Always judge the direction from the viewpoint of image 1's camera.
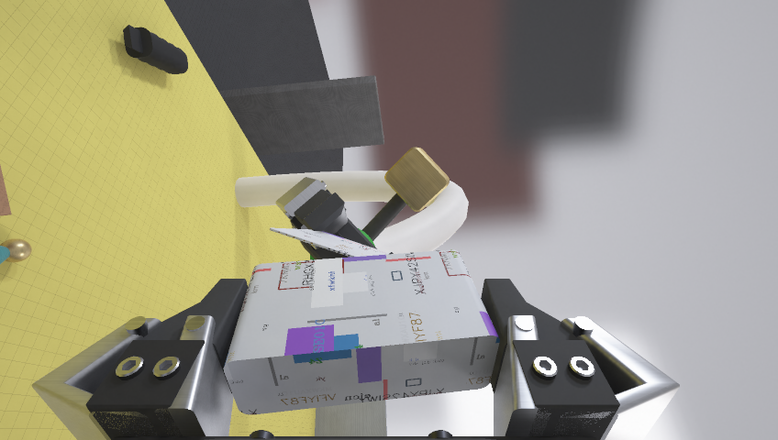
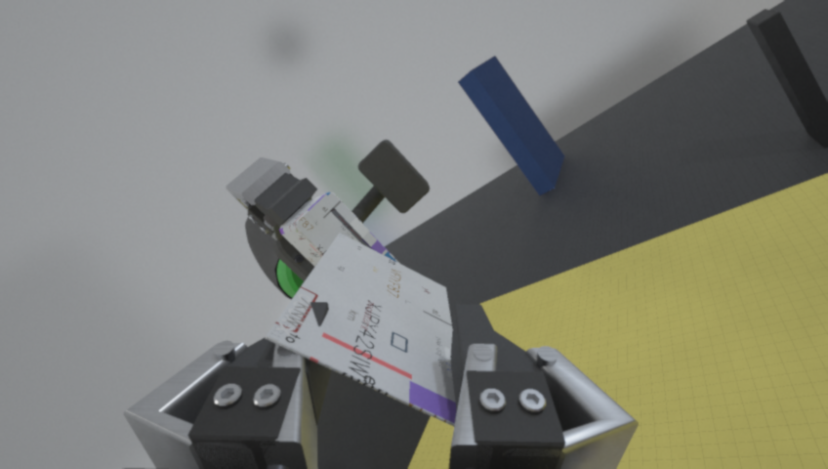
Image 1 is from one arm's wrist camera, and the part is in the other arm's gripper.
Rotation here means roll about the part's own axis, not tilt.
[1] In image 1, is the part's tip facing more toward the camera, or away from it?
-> Toward
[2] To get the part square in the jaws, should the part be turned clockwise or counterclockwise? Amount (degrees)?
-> Clockwise, 28.1°
